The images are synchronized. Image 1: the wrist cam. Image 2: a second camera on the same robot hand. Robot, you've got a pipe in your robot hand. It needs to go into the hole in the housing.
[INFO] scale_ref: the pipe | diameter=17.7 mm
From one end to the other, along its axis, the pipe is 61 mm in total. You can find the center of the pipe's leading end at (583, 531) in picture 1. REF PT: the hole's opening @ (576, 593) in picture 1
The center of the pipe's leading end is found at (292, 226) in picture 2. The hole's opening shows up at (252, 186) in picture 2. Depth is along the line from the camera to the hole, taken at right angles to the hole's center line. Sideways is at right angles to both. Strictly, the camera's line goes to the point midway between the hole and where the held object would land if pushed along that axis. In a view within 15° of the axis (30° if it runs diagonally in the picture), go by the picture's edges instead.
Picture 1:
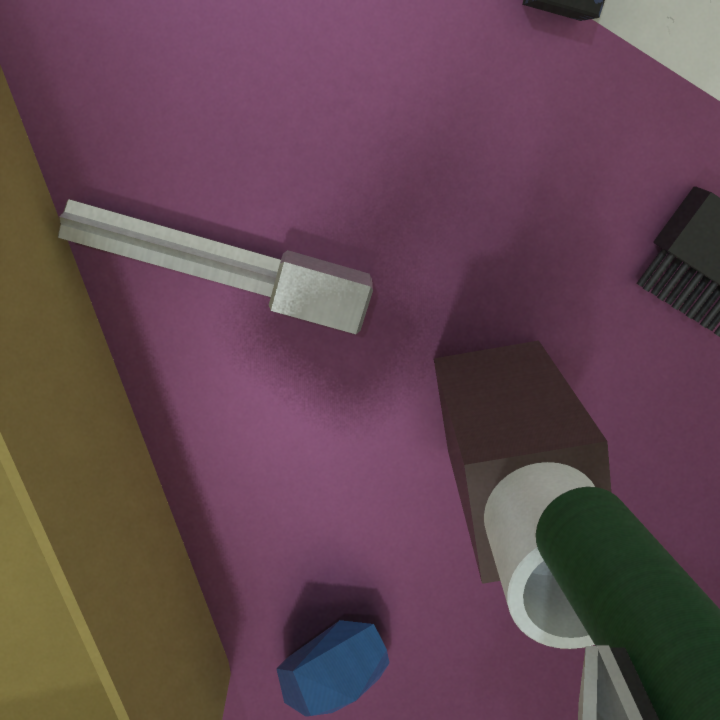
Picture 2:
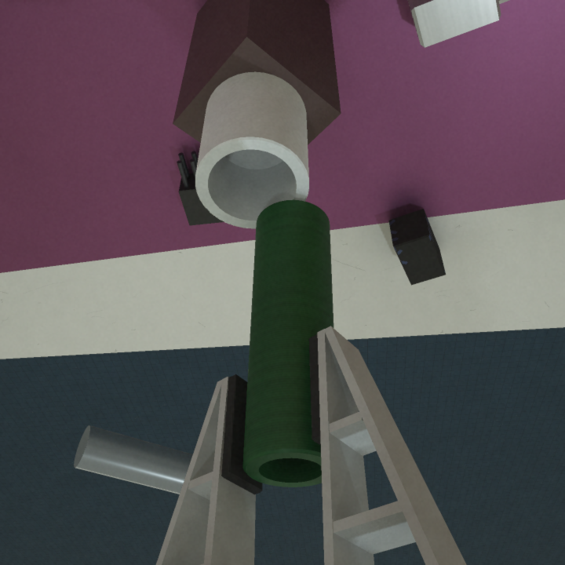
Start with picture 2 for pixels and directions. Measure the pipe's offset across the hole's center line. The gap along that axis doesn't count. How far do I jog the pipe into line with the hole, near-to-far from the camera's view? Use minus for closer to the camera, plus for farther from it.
-11 mm
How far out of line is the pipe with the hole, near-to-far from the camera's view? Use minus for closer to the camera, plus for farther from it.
+11 mm
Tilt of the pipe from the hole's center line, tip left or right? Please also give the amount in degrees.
1 degree right
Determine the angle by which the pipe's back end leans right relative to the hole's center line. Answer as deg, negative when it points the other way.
-1
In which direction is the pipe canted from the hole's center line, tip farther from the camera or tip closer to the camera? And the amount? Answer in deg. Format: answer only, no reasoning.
6 degrees closer
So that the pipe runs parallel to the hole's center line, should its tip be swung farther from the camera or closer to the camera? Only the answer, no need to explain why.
farther
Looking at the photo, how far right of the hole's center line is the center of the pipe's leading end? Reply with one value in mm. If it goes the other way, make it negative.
10
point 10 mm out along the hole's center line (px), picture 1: (591, 628)
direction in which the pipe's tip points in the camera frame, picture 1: [-0.10, -0.28, 0.96]
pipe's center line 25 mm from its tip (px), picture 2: (292, 311)
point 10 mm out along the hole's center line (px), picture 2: (250, 215)
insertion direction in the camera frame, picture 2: [0.00, -0.72, 0.69]
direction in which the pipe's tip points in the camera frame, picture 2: [0.01, -0.79, 0.61]
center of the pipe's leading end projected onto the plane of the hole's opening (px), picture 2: (292, 223)
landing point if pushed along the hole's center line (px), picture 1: (581, 528)
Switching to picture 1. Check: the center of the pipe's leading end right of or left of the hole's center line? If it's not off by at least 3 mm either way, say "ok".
right
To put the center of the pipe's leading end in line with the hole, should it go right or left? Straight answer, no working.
left
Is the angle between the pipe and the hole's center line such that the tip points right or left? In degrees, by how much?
6 degrees left
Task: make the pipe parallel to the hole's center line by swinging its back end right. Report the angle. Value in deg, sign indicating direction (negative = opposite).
-6
